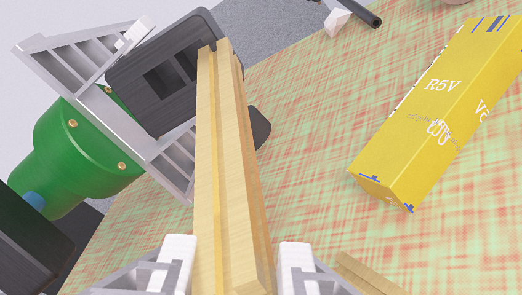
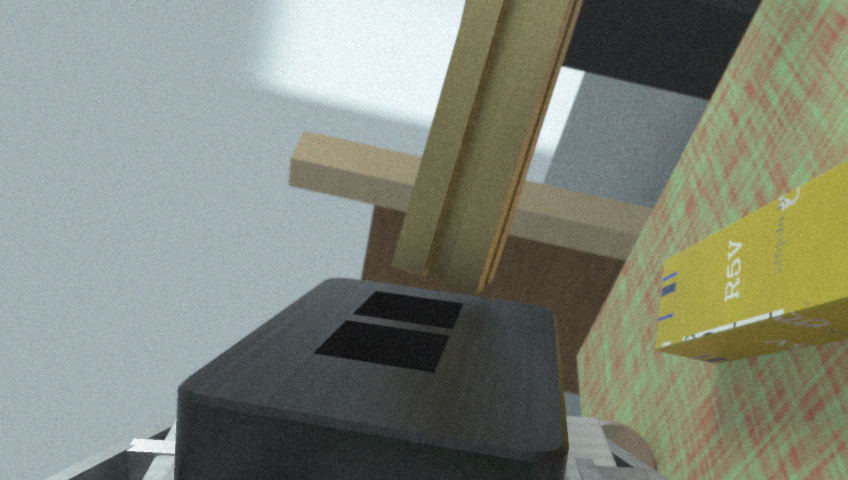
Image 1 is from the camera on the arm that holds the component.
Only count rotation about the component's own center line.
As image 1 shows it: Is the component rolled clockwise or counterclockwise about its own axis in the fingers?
Counterclockwise
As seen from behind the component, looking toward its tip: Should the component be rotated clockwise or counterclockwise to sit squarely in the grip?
Clockwise
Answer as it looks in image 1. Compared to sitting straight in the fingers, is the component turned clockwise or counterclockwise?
Counterclockwise
